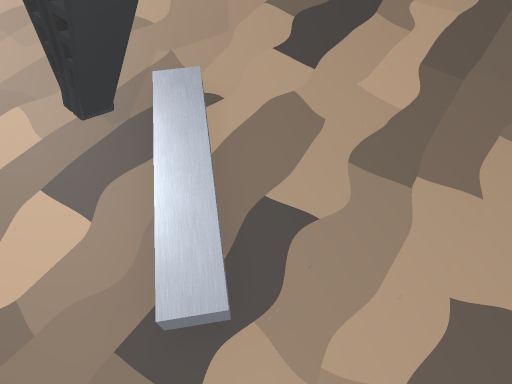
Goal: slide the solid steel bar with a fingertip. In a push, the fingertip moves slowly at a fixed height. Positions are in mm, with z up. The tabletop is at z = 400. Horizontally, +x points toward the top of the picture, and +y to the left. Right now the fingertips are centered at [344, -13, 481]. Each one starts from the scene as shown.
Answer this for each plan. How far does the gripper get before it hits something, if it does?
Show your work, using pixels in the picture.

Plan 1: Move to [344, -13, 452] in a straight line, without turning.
Path of the gripper's tip: [89, 108] to [114, 156]
Height above the table: 81 mm to 52 mm
Nothing is in the way.
Answer: All the way

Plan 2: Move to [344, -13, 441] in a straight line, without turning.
Path of the gripper's tip: [89, 108] to [122, 170]
Height above the table: 81 mm to 41 mm
Nothing is in the way.
Answer: All the way
